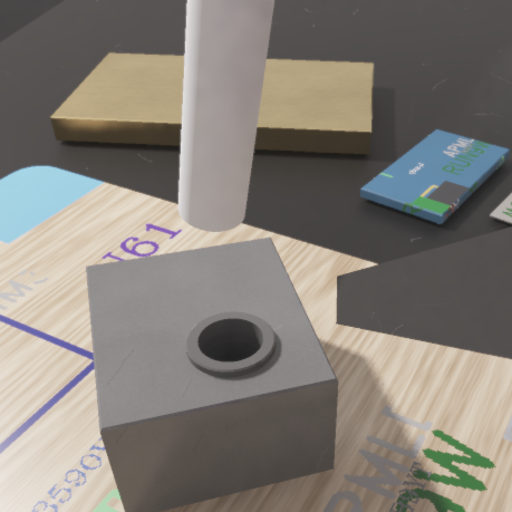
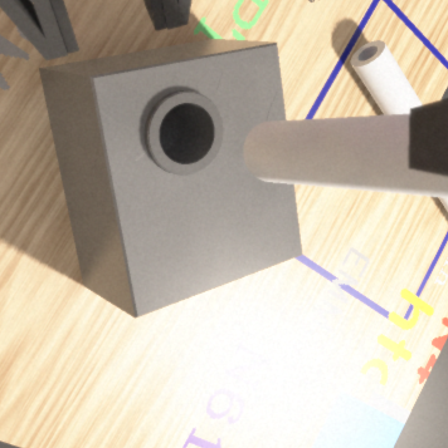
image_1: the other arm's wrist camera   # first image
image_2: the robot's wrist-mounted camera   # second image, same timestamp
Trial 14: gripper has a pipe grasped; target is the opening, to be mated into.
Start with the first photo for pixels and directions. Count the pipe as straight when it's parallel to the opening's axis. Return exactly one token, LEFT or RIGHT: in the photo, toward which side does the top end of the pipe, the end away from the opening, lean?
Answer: RIGHT
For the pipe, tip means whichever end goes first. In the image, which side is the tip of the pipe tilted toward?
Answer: Left
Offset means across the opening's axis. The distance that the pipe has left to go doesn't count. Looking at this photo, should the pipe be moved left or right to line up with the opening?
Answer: It should be moved right.
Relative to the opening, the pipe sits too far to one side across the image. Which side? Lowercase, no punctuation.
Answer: left
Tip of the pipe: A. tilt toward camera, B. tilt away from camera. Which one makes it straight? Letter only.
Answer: A
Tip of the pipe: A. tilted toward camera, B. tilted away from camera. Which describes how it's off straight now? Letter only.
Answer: B
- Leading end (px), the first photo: (211, 210)
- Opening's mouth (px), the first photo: (230, 339)
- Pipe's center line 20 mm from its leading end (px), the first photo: (219, 129)
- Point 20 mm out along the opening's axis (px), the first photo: (224, 276)
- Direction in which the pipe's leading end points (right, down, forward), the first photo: [-0.18, 0.66, 0.73]
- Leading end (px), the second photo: (271, 151)
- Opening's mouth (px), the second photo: (187, 133)
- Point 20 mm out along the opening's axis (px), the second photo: (226, 142)
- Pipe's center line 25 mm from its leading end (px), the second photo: (321, 152)
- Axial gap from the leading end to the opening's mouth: 38 mm
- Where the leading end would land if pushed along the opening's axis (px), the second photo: (192, 133)
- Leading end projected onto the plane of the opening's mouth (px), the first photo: (225, 339)
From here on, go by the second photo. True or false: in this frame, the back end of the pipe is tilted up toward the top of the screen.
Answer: True
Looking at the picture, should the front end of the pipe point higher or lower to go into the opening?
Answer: higher
